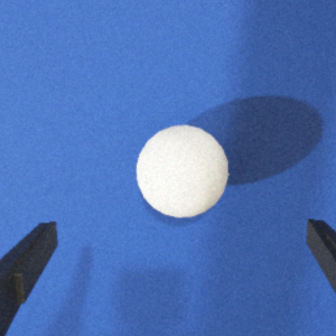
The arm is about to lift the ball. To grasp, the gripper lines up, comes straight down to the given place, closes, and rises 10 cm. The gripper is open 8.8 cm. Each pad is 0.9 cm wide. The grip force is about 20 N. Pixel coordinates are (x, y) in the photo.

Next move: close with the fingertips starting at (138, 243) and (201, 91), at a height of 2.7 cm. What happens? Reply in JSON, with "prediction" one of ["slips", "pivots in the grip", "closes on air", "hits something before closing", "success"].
{"prediction": "success"}
